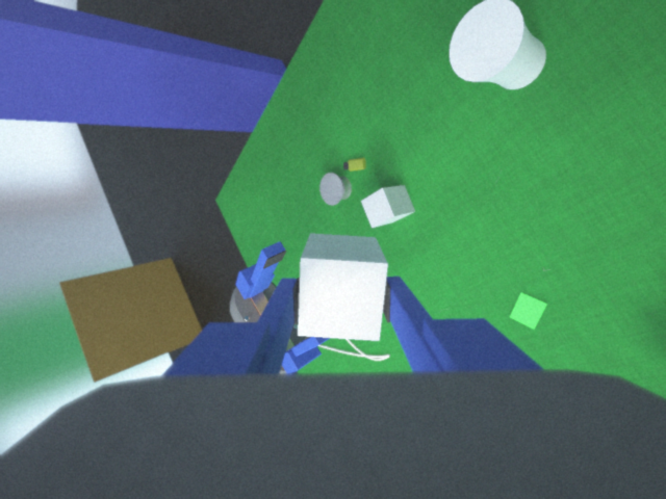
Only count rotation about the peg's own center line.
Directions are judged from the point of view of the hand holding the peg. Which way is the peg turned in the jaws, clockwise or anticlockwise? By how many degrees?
Clockwise, 4 deg
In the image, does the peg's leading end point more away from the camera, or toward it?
Away
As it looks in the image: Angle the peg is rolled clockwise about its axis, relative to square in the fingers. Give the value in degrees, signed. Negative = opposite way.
4
